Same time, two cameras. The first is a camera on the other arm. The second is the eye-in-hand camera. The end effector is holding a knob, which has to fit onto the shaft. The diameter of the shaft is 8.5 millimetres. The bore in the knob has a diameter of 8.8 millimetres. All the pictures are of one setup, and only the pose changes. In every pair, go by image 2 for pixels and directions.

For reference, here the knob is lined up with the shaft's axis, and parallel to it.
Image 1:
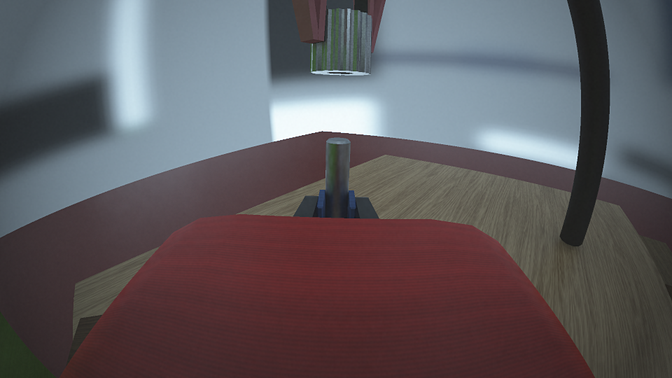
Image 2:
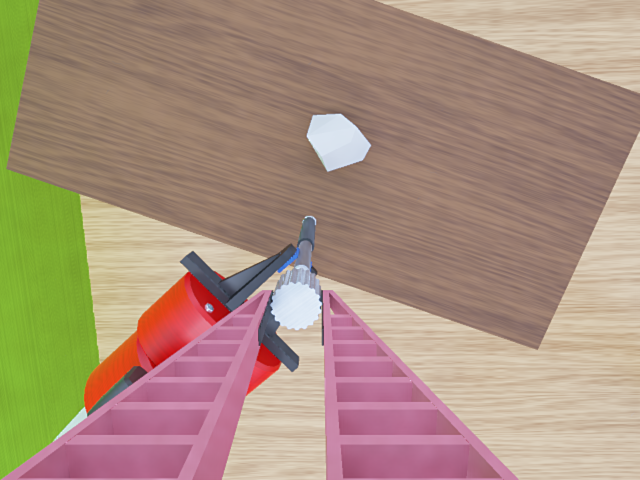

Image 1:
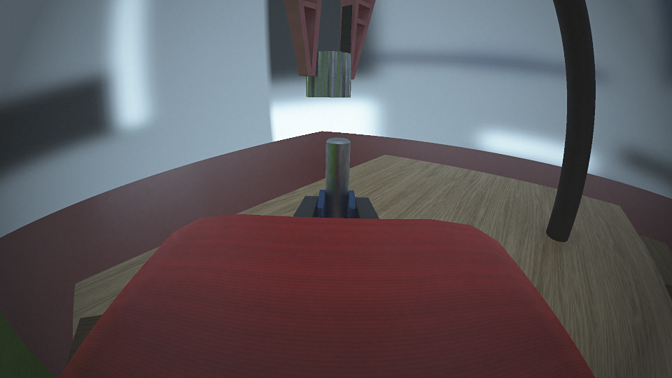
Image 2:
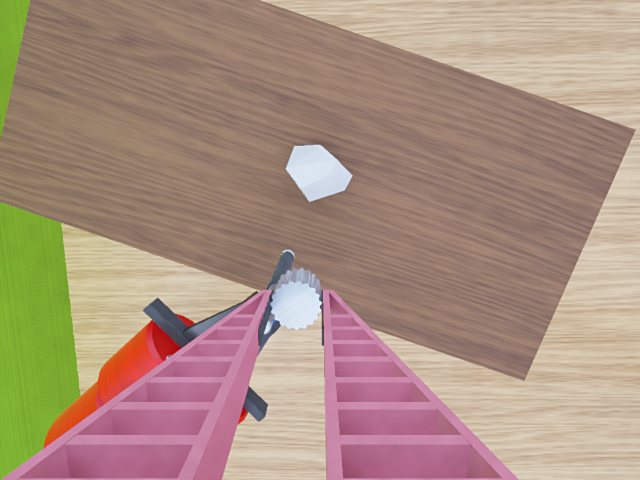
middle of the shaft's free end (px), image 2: (262, 327)
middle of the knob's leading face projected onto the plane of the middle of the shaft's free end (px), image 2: (300, 280)

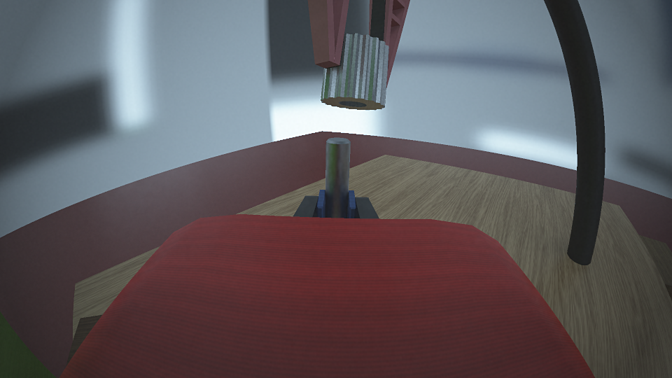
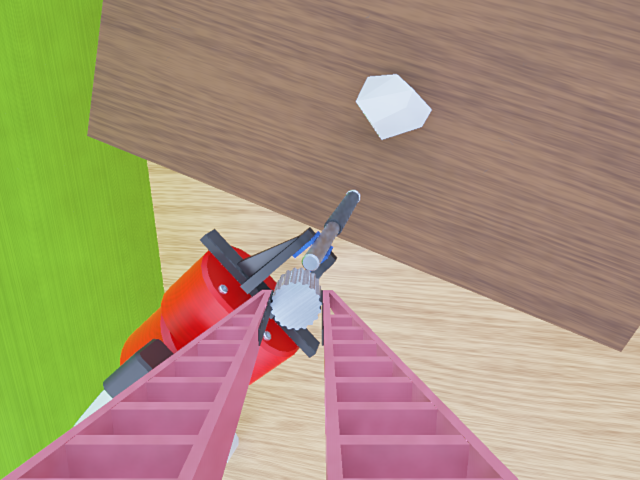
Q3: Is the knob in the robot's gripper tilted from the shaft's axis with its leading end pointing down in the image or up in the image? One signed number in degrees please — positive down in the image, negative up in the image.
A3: 6
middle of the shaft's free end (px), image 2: (309, 263)
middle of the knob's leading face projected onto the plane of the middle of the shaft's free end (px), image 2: (305, 277)

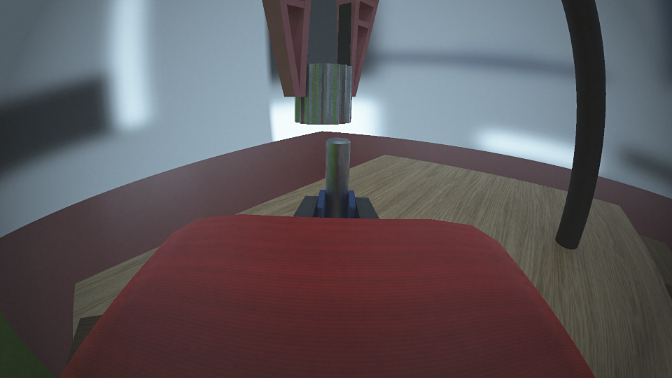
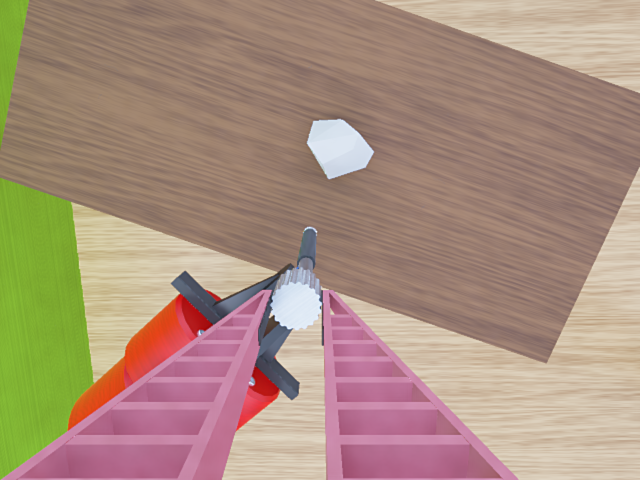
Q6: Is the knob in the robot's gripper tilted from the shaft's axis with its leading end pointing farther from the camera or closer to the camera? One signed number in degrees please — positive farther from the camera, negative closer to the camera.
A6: 0
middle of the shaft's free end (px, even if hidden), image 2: (301, 299)
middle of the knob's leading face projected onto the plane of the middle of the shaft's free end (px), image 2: (299, 284)

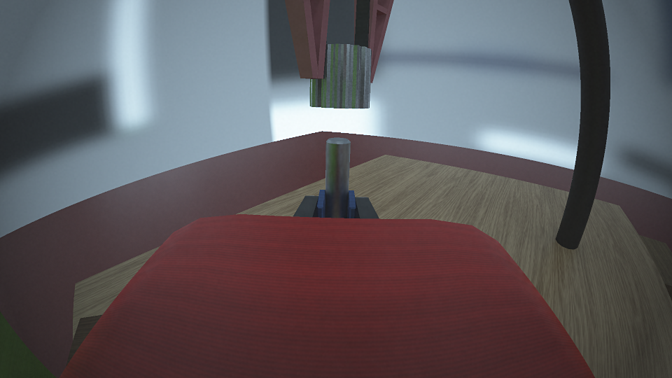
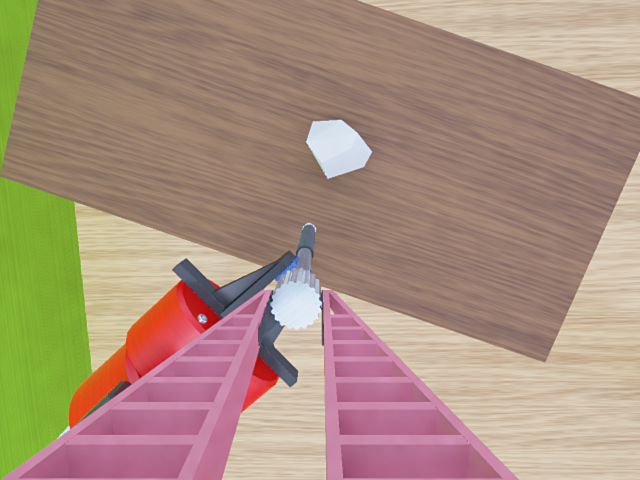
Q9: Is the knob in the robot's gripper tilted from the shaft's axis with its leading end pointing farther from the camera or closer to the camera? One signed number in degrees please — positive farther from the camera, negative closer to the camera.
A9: 0
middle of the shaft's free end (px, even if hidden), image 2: (300, 281)
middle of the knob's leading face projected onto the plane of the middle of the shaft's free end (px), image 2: (300, 282)

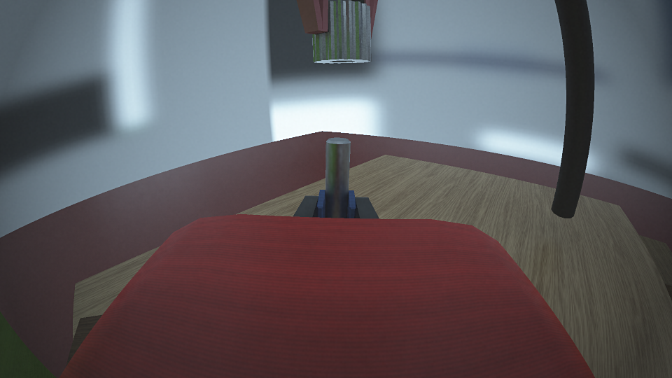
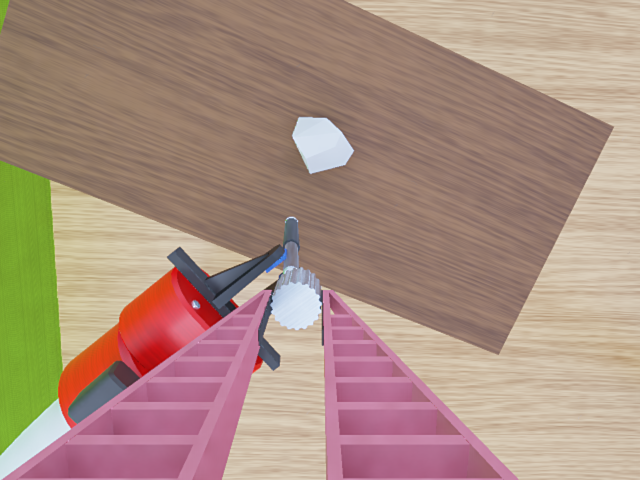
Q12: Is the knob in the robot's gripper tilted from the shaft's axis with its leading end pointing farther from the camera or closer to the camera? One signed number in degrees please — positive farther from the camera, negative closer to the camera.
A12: 0
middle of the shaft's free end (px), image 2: (291, 274)
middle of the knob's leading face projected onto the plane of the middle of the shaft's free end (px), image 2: (297, 270)
